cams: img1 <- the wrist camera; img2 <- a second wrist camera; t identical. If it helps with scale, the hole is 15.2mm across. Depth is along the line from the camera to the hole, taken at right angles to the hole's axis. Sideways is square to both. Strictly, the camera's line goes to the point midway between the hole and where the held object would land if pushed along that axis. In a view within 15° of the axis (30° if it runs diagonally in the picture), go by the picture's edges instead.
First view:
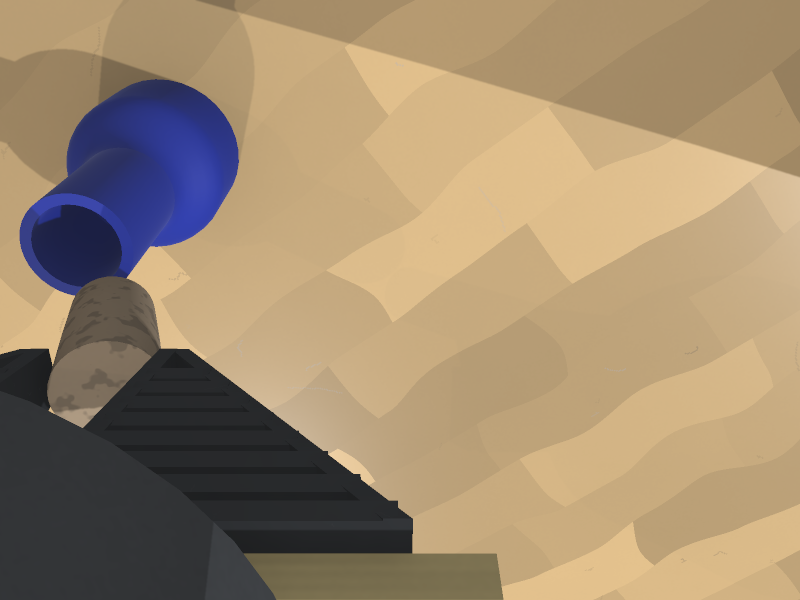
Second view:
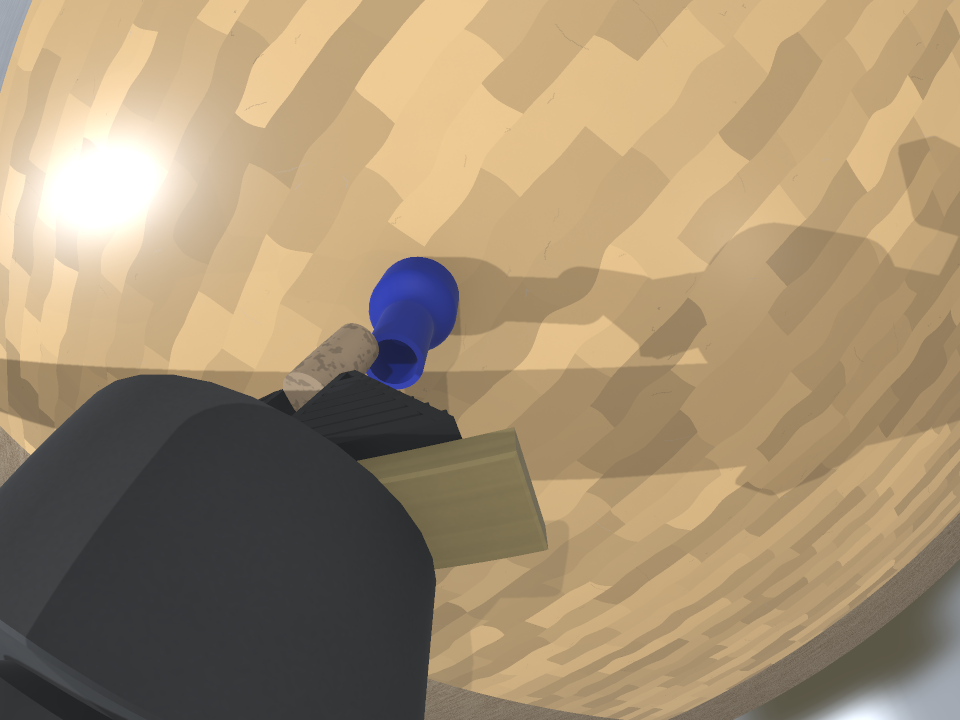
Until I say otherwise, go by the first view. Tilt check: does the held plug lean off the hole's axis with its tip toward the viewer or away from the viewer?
Away
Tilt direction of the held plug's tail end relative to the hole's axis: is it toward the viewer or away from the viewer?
Toward
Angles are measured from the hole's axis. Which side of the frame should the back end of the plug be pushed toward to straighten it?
Left
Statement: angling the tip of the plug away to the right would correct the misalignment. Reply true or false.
true
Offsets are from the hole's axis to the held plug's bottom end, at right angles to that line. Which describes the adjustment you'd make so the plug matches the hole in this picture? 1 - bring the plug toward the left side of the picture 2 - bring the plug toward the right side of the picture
1
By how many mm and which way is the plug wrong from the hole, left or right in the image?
11.4 mm right
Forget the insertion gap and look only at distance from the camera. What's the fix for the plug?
Move it toward the camera.
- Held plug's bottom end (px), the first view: (113,313)
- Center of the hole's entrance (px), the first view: (76,246)
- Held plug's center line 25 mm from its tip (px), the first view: (108,386)
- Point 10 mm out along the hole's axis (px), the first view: (53,271)
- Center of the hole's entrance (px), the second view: (392,362)
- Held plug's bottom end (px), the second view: (357,343)
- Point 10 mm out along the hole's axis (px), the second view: (386,378)
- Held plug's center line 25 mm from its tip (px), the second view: (310,395)
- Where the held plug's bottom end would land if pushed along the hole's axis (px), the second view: (361,337)
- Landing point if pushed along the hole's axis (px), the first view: (122,301)
